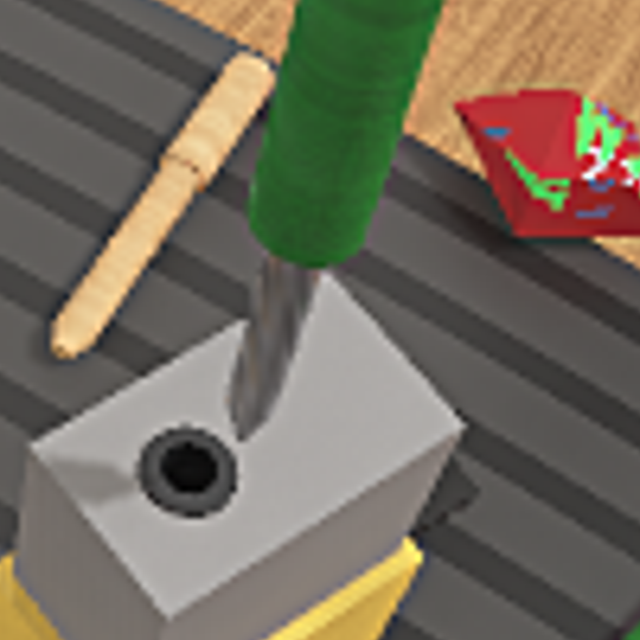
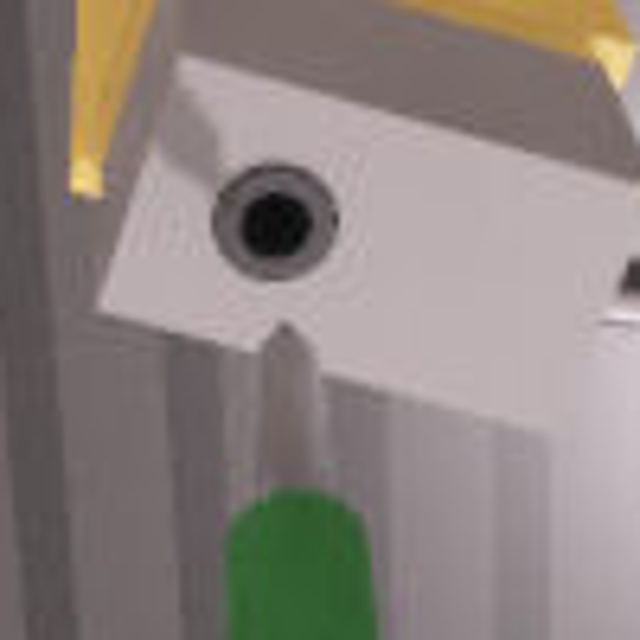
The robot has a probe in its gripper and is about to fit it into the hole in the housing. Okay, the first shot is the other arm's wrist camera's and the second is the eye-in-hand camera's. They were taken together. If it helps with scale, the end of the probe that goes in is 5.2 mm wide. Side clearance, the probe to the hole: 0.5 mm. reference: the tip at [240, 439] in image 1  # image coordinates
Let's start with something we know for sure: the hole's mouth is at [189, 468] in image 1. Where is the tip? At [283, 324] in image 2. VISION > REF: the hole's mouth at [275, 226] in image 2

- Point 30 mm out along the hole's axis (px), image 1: [234, 310]
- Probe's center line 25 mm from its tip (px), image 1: [281, 304]
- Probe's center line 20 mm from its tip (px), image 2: [290, 434]
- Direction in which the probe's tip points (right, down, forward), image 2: [0.08, -0.47, 0.88]
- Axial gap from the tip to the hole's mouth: 10.6 mm
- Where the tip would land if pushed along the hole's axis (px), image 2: [277, 272]
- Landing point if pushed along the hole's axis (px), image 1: [223, 489]
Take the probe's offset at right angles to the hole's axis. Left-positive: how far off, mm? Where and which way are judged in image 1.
-4.1 mm
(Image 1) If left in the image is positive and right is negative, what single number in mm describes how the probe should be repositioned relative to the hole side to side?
+4.1 mm
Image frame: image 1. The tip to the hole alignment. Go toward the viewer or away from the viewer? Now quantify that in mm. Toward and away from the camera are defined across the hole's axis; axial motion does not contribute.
Away, 1.2 mm
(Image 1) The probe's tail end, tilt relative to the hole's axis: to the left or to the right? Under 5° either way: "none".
none
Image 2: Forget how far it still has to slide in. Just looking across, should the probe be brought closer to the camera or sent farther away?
closer
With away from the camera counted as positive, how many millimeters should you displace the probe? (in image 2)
-4.3 mm
